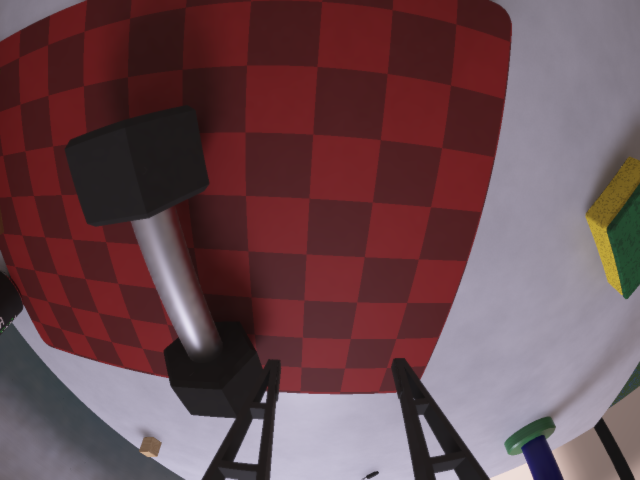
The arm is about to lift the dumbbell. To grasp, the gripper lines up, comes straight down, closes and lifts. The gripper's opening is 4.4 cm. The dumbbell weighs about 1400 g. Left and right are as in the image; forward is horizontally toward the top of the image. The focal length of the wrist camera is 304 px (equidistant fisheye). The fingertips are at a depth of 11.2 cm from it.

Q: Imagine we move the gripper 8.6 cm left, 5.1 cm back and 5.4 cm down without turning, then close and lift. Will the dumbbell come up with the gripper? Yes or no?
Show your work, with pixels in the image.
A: Open fingertips: [170, 343] and [230, 349]
Their height above the table: 2.4 cm
Way in: a finger hits the dumbbell at [219, 389].
Answer: No

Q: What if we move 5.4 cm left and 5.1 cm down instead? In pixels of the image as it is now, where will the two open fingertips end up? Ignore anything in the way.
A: [192, 286] and [269, 289]

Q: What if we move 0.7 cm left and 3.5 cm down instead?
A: [271, 307] and [363, 308]
